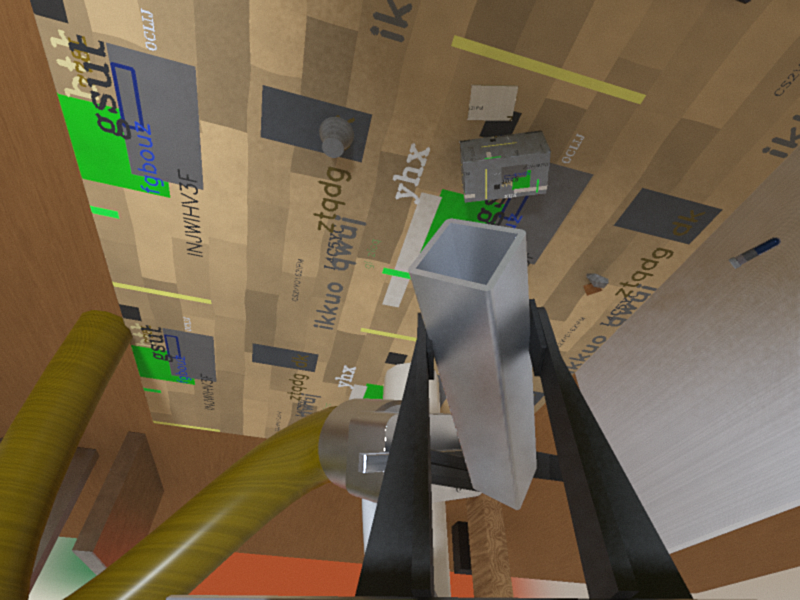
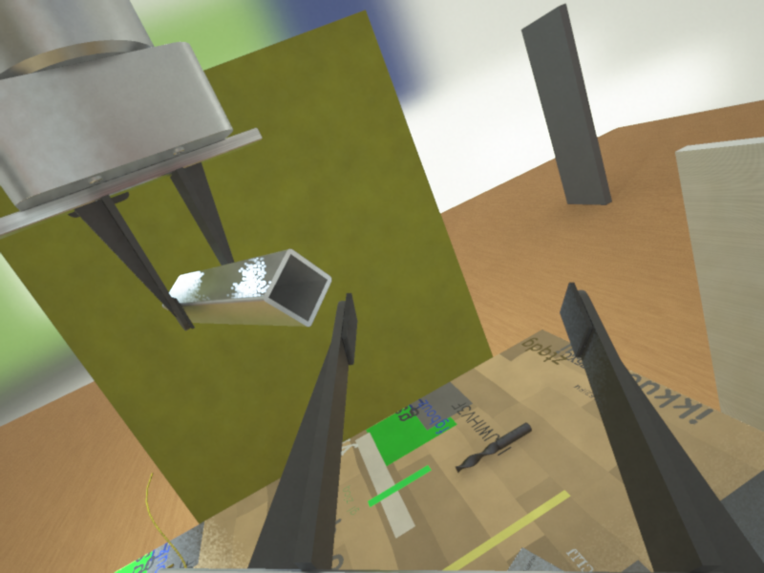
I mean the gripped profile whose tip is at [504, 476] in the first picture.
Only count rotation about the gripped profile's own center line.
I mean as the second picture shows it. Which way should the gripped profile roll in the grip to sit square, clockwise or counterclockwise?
Clockwise
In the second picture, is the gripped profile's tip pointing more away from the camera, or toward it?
Toward
